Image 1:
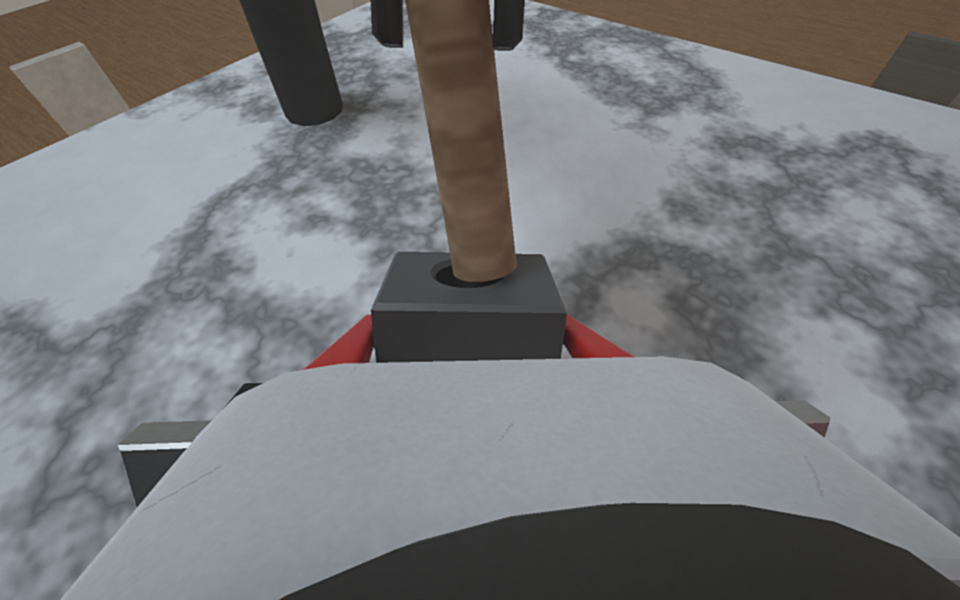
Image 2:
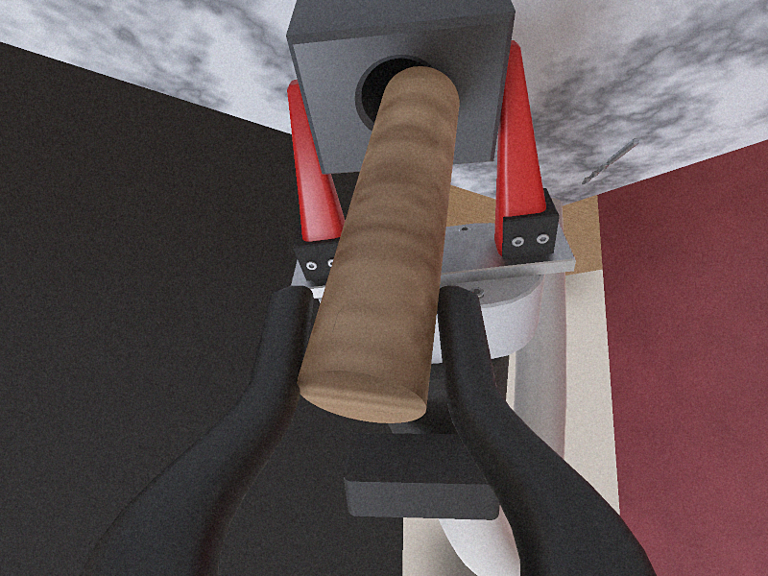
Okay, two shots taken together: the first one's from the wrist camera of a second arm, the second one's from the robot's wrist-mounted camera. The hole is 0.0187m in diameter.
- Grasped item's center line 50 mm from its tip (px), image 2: (387, 267)
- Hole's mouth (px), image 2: (399, 100)

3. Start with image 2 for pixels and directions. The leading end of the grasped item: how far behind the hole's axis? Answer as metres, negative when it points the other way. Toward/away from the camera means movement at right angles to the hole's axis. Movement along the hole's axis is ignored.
0.0007
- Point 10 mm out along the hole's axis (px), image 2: (400, 124)
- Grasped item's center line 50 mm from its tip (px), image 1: (457, 72)
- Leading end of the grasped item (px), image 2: (420, 104)
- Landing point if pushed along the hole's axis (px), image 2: (420, 101)
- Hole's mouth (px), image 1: (467, 271)
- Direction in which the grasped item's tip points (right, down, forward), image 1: [0.13, 0.88, 0.45]
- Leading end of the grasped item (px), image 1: (484, 267)
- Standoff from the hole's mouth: 0.0016 m
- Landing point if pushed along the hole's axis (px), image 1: (484, 272)
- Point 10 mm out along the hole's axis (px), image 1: (468, 238)
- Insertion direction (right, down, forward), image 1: [-0.03, 0.89, 0.46]

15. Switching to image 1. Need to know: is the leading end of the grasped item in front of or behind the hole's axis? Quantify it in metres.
In front, 0.0005 m
